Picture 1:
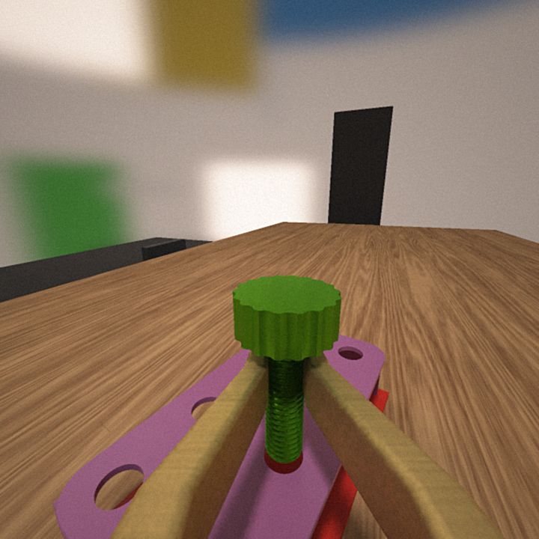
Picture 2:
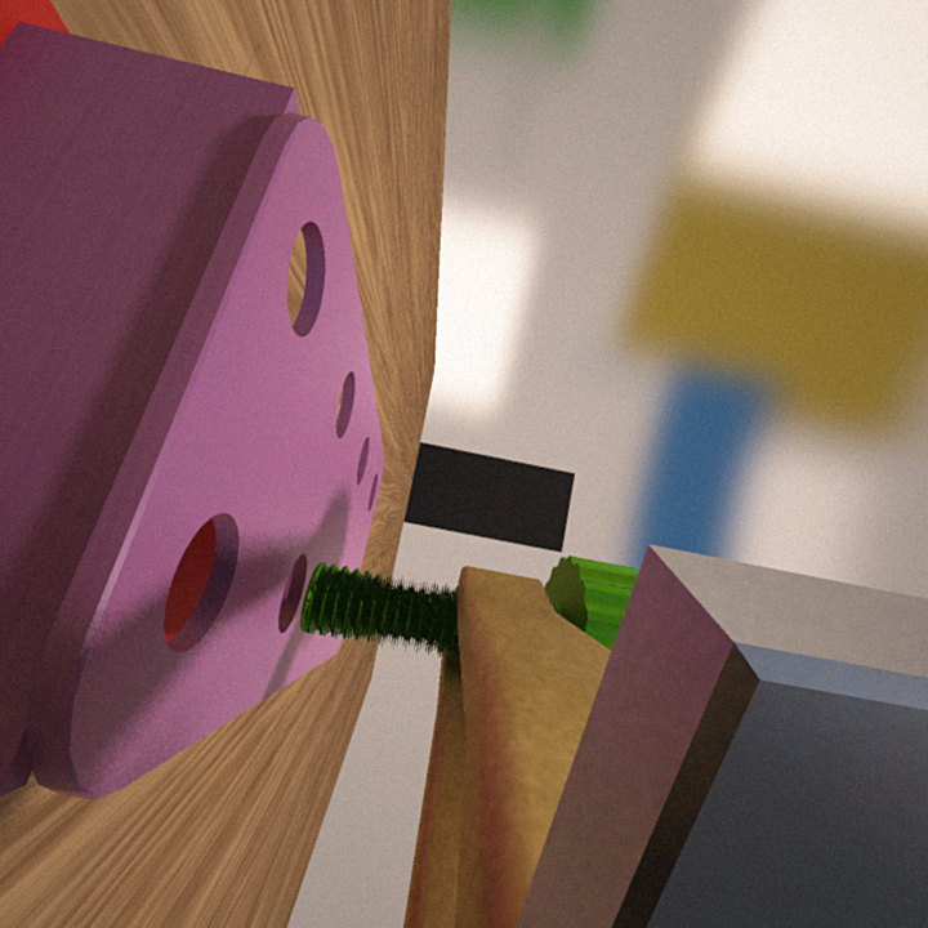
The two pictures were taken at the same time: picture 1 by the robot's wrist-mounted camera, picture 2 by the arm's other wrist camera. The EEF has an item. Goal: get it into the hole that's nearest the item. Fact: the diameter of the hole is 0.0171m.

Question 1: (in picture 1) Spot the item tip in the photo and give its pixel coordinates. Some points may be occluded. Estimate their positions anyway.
(283, 446)

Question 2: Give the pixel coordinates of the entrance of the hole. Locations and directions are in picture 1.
(283, 454)

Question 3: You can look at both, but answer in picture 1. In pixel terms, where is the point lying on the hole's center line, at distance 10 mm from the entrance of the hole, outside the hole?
(283, 435)

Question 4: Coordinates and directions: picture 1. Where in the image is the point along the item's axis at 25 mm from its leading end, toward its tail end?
(284, 398)

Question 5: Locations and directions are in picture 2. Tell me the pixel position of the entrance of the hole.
(293, 592)

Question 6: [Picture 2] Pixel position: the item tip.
(312, 596)

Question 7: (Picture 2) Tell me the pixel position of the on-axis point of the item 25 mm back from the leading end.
(423, 616)

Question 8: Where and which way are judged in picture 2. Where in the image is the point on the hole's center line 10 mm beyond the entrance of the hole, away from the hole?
(338, 600)

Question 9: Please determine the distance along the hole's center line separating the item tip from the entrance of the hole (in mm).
4.0

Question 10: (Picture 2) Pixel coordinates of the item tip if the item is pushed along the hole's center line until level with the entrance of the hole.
(293, 592)

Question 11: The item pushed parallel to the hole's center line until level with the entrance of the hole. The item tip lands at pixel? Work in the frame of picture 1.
(283, 454)

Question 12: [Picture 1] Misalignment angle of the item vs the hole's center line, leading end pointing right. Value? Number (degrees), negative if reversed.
+0.1

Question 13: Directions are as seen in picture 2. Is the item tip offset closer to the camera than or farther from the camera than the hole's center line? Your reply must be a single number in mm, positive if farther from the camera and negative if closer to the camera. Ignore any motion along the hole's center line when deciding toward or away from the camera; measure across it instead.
+0.2
